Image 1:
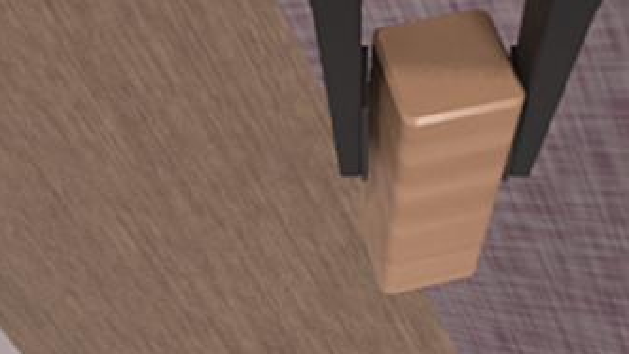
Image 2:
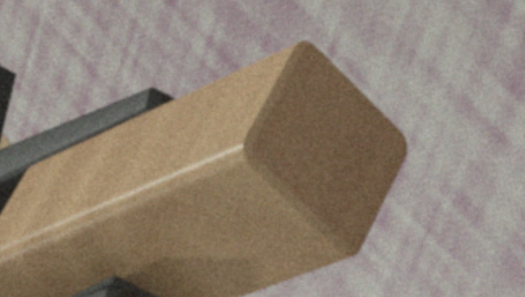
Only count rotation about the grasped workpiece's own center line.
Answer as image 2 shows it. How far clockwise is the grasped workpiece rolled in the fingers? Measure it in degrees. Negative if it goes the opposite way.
16
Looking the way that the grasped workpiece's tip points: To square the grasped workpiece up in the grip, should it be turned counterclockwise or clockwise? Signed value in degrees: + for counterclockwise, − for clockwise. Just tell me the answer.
-16
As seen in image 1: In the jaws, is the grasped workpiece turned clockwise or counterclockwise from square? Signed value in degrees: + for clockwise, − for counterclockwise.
-16
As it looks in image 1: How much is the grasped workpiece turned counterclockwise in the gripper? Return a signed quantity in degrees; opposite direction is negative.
16
